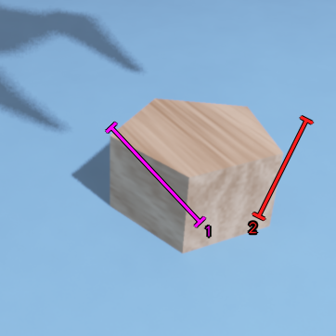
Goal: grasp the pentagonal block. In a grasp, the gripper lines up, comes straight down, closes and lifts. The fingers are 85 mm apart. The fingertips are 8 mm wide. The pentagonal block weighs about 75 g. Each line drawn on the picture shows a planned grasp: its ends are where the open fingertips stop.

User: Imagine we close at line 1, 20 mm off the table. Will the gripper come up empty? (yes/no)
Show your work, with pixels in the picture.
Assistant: Open fingertips: (111, 127) and (199, 221)
Way in: clear.
The fingers overlap it by 17 mm from their tips.
Width at the pads: 55 mm
Once gripped, the pads press on it about 20° from head-on.
Weight: about 75 g
Center of mass: (192, 167), 20 mm horizontally from the middle of where it's gripped
The pads can hold that.
Answer: no
